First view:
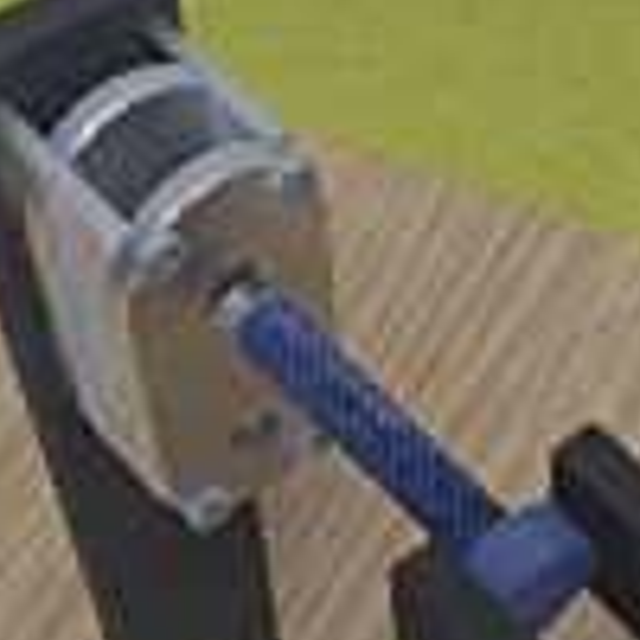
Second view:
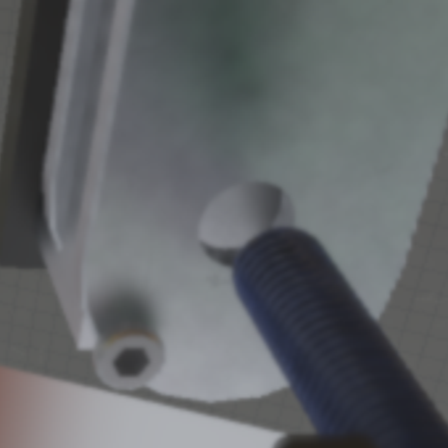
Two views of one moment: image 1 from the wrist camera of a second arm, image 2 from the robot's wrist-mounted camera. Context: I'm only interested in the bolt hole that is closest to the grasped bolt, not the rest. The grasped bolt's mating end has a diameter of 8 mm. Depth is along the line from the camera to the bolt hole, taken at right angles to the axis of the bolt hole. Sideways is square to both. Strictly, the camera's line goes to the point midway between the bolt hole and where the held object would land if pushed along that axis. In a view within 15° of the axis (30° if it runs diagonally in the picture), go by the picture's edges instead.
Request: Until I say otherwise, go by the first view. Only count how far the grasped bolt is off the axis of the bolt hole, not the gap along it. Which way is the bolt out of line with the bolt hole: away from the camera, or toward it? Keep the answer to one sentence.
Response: It is out of line toward the camera.
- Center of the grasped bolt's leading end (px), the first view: x=261, y=322
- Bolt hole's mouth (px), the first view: x=239, y=293
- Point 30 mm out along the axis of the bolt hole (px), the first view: x=402, y=451
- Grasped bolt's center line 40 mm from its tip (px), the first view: x=490, y=545
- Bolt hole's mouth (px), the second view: x=246, y=225
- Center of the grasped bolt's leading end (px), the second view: x=276, y=266
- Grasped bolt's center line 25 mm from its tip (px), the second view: x=377, y=424
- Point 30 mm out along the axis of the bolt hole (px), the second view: x=361, y=405
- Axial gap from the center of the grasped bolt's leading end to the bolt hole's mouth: 6 mm
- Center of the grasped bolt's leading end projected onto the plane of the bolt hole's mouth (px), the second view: x=256, y=235
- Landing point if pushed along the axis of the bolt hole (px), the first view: x=230, y=292
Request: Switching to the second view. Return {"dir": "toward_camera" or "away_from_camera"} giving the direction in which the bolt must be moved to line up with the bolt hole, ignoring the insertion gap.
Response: {"dir": "toward_camera"}
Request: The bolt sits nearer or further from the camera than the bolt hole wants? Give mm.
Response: Further, 1 mm.
